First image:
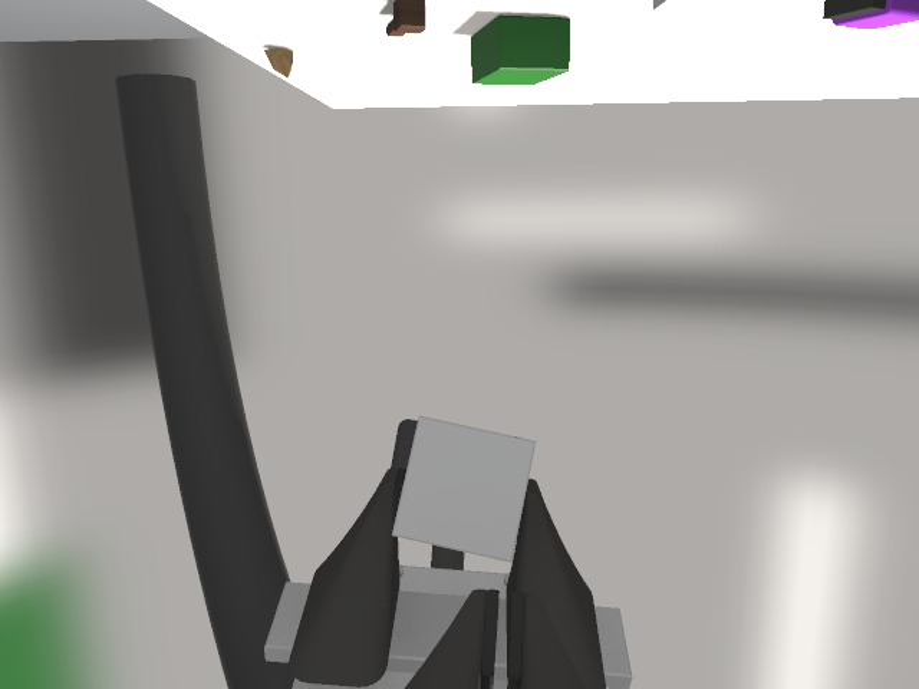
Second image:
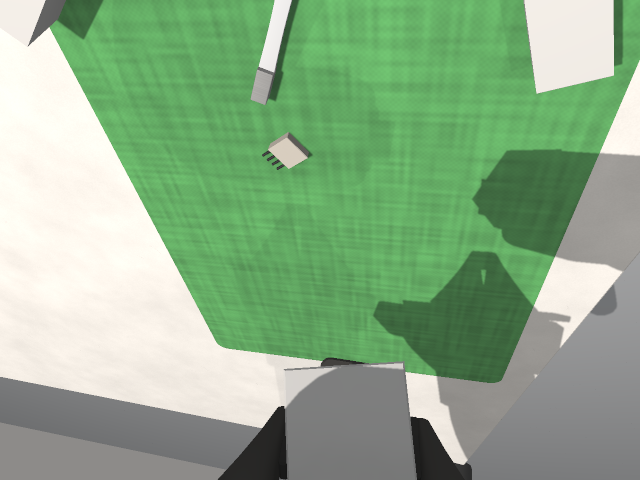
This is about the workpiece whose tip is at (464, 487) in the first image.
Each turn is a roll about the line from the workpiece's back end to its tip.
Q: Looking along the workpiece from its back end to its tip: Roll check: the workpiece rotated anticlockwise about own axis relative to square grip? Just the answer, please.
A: yes
